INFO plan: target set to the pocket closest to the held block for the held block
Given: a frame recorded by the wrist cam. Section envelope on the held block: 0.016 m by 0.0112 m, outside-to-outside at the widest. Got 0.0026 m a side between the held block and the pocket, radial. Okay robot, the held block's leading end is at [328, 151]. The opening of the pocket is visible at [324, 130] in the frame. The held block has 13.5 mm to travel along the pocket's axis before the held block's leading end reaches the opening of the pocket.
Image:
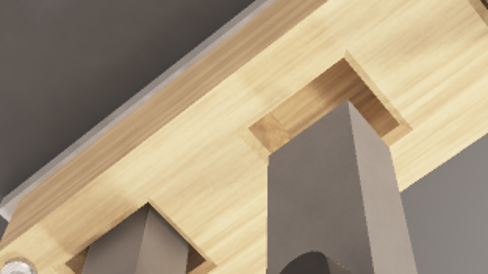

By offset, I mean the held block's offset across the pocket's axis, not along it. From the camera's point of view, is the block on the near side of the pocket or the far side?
The near side.
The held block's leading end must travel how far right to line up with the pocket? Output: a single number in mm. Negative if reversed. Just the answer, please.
-0.4
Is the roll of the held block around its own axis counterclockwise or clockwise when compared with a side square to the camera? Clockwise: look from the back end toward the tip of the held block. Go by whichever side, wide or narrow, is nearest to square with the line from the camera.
Counterclockwise
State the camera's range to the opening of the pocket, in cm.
17.4 cm
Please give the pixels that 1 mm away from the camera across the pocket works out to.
5.2
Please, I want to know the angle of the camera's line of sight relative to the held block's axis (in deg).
28 degrees
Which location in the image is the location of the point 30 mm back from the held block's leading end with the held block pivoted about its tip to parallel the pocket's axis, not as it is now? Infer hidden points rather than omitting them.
[340, 253]
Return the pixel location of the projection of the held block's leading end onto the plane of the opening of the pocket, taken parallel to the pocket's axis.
[324, 115]
